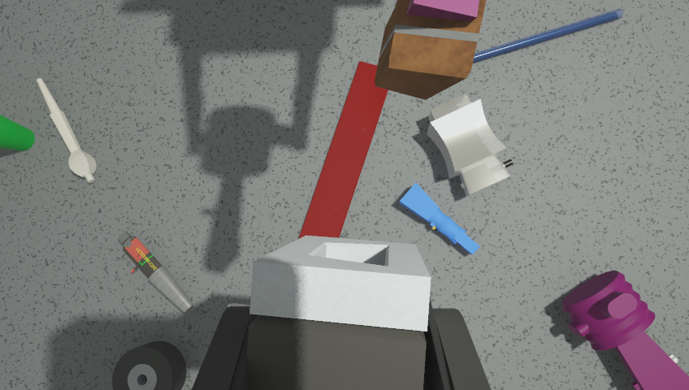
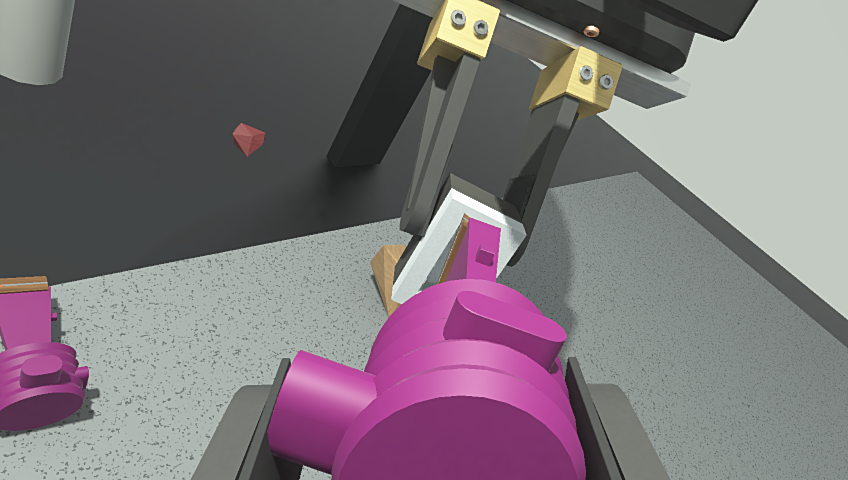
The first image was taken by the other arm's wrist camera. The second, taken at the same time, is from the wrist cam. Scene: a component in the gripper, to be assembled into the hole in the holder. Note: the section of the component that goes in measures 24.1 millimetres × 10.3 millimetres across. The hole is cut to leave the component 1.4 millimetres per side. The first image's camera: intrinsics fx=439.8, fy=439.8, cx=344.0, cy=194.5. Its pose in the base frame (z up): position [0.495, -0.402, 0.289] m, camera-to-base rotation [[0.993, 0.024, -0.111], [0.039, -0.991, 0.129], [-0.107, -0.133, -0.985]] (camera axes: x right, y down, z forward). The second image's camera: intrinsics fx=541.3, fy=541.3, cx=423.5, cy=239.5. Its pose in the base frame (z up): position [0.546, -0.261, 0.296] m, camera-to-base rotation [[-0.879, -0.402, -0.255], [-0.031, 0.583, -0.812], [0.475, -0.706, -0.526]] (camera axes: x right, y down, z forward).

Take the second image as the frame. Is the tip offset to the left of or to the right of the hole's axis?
right

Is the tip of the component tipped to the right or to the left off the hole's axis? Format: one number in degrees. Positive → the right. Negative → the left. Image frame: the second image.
4

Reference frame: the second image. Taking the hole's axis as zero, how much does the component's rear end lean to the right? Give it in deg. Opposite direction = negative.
-4

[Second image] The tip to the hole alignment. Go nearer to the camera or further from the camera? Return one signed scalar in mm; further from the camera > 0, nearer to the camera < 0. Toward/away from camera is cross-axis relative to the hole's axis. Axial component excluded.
19.9

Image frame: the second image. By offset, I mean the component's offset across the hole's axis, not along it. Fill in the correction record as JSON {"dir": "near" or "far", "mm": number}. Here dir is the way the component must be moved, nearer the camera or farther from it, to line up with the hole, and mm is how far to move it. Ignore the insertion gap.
{"dir": "far", "mm": 19.9}

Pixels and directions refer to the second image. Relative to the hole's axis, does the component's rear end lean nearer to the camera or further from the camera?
nearer

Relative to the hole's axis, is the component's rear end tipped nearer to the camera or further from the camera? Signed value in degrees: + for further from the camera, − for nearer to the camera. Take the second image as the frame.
-7

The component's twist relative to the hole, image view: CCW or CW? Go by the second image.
CCW

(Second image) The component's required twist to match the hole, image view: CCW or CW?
CW

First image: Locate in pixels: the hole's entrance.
[352, 250]

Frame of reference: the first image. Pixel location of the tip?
[411, 84]

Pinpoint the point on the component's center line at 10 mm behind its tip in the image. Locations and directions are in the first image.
[425, 19]

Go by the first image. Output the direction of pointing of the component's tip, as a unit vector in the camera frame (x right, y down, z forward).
[-0.19, 0.98, 0.08]

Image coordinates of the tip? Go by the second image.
[466, 258]

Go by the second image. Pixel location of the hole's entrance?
[456, 268]

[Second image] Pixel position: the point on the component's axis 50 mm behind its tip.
[460, 367]

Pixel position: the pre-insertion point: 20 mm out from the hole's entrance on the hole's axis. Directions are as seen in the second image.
[460, 302]

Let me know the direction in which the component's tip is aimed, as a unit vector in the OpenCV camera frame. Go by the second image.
[0.09, -0.36, 0.93]

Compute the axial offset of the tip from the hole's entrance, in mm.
29.0 mm

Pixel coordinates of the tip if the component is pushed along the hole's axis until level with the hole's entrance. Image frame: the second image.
[460, 212]

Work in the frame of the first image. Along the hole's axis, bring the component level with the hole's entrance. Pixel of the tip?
[399, 270]

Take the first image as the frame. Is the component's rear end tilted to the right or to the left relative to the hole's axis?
right

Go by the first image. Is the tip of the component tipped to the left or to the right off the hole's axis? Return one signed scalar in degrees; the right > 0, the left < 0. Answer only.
-7

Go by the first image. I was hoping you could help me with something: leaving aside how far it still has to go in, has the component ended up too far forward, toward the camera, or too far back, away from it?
forward

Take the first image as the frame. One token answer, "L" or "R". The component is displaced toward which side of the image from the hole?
R

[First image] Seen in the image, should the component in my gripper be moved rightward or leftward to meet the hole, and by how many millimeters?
Leftward, 8.4 mm
